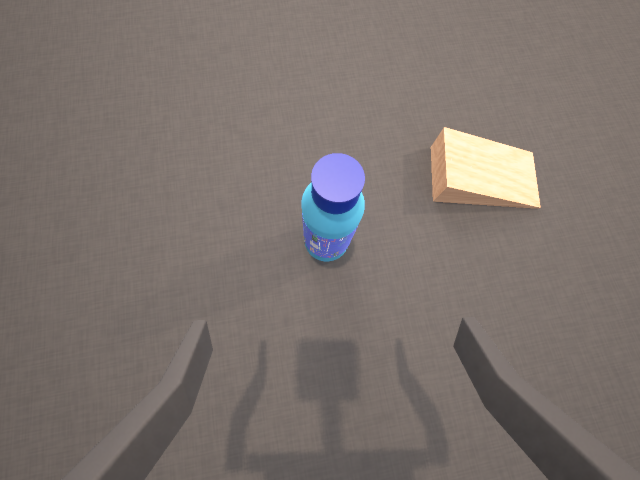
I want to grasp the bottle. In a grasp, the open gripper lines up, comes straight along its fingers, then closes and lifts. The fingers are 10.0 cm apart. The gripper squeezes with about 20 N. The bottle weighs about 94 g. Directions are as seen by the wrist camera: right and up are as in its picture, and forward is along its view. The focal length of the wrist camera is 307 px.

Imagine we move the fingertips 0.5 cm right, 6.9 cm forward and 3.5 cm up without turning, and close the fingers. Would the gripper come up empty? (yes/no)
yes

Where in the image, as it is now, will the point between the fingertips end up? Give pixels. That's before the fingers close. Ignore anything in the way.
[337, 244]

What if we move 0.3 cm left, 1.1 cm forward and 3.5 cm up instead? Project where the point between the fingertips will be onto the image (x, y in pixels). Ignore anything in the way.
[327, 247]

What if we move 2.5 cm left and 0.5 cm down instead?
[274, 346]
